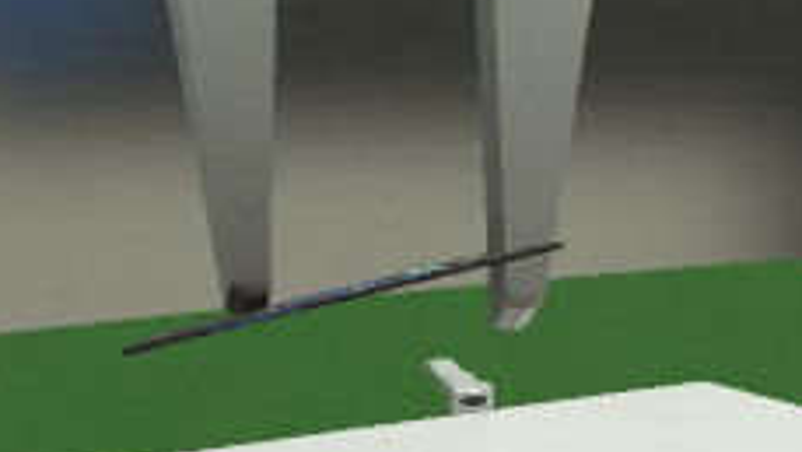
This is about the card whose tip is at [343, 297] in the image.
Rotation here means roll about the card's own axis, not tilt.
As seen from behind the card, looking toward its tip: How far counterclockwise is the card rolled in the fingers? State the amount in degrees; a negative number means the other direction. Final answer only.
-16.4
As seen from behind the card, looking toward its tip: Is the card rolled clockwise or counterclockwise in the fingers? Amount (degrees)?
Clockwise, 16.4 deg
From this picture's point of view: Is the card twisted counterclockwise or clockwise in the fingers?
Counterclockwise
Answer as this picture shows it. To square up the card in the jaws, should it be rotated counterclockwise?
No
